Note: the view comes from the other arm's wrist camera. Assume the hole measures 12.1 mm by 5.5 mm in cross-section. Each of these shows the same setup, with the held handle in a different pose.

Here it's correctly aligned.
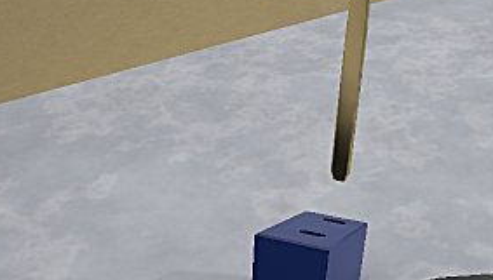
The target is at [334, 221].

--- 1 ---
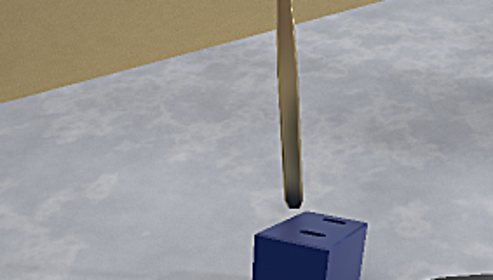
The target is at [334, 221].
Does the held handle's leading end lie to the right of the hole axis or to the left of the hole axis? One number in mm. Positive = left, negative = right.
20.0
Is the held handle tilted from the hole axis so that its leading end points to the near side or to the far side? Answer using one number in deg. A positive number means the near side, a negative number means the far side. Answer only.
3
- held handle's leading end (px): [294, 208]
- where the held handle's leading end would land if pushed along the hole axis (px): [293, 211]
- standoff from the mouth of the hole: 1.8 mm

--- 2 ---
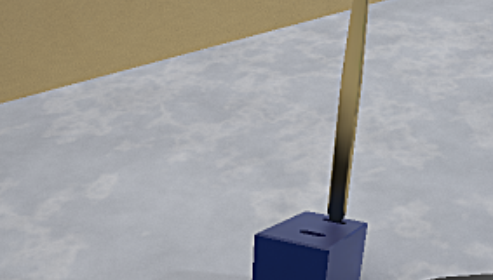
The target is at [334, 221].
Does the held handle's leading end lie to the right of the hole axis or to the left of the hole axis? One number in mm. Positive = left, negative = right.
-0.5
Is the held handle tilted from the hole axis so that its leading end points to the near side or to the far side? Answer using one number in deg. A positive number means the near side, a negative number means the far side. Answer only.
0
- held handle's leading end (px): [335, 220]
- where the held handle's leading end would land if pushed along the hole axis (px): [335, 221]
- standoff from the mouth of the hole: 0.2 mm

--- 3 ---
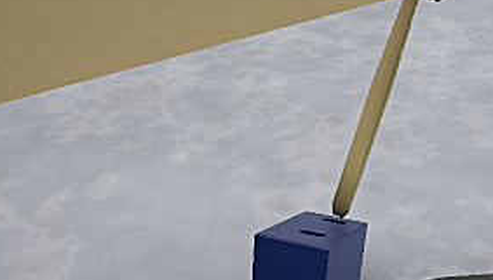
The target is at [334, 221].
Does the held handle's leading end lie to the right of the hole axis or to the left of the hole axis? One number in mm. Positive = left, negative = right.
-1.3
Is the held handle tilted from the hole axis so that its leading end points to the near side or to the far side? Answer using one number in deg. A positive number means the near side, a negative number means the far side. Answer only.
4
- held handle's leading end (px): [337, 216]
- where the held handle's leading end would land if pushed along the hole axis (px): [337, 219]
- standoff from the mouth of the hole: 1.9 mm
